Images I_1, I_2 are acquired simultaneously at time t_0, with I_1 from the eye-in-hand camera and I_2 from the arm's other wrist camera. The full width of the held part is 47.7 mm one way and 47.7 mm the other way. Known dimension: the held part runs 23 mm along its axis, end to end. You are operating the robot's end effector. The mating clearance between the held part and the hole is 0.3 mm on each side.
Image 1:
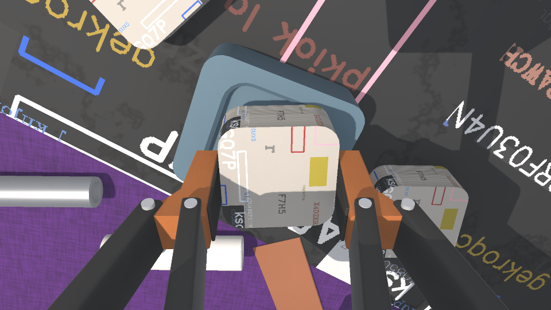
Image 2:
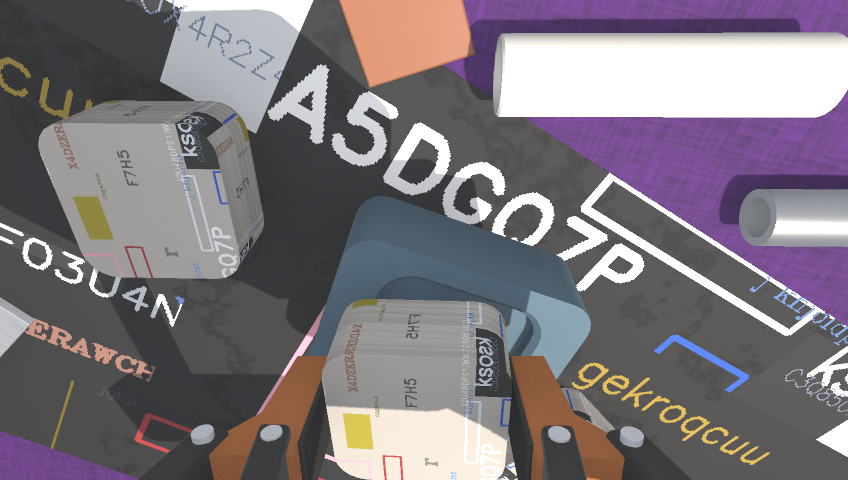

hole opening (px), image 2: (440, 356)
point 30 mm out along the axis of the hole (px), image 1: (263, 177)

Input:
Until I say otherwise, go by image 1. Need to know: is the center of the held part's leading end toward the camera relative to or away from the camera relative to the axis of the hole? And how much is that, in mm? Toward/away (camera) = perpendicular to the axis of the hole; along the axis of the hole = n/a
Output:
away, 1.5 mm

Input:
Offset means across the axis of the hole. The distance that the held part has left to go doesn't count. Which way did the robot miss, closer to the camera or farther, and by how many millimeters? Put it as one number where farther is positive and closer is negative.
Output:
+1.5 mm
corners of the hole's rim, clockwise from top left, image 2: (392, 273), (545, 323), (480, 423), (346, 386)
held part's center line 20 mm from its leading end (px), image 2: (418, 415)
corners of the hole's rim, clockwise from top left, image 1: (232, 81), (333, 118), (292, 201), (201, 171)
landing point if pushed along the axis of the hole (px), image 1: (276, 149)
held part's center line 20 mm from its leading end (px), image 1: (278, 176)
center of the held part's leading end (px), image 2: (423, 363)

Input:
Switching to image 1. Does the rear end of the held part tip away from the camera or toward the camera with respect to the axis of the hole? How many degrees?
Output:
away, 1.1°
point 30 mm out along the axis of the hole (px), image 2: (441, 436)
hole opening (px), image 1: (265, 145)
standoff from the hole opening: 5.1 mm

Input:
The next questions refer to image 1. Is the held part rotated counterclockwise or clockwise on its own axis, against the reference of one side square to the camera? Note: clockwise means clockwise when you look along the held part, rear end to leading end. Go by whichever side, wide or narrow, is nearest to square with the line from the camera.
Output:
clockwise
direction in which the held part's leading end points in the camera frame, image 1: [-0.05, -0.46, 0.89]
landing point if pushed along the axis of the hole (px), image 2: (424, 352)

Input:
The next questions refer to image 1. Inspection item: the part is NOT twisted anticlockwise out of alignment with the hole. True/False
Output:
False

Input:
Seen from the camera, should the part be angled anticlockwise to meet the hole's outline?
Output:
No

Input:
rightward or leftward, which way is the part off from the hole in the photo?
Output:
rightward

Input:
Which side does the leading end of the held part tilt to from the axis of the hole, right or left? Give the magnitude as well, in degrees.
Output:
left, 2.7°

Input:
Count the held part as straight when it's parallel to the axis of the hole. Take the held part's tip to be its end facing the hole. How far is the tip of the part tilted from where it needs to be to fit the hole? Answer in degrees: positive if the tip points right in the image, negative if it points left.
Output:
-2.7°
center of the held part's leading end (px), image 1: (276, 153)

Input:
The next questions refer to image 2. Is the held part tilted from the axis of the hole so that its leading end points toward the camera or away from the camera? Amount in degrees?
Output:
away, 1.2°

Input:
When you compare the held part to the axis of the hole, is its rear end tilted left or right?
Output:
left

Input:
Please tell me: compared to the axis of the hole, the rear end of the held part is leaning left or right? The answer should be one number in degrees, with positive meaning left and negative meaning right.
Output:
2.7
